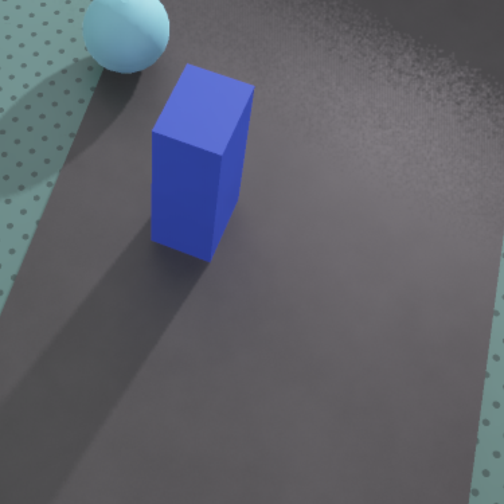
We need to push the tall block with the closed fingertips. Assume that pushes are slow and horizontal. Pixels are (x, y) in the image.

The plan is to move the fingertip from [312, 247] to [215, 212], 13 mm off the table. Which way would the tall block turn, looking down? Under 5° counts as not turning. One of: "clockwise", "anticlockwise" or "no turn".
no turn
